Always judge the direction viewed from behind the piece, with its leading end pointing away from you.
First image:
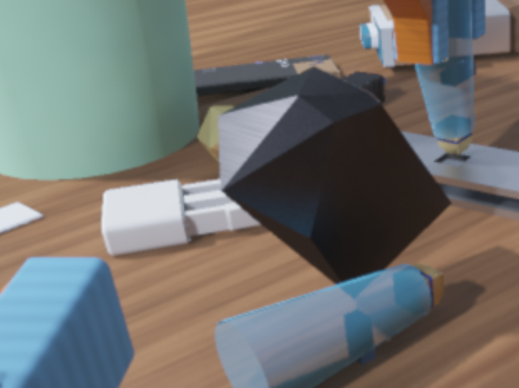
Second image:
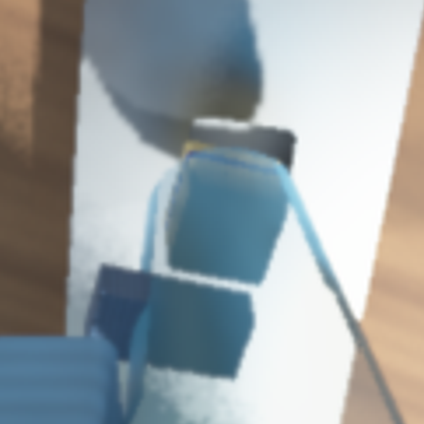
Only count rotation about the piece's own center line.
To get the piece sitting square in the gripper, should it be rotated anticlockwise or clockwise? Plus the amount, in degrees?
18 deg anticlockwise
